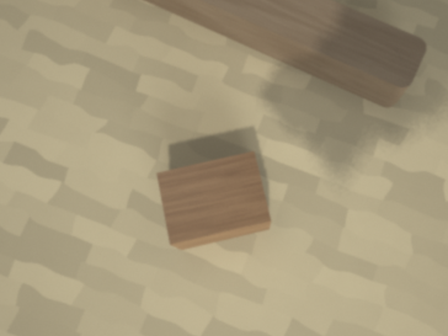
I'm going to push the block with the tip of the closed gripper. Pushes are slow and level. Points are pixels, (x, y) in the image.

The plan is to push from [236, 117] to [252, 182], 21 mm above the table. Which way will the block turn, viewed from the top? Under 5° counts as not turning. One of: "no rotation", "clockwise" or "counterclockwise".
clockwise
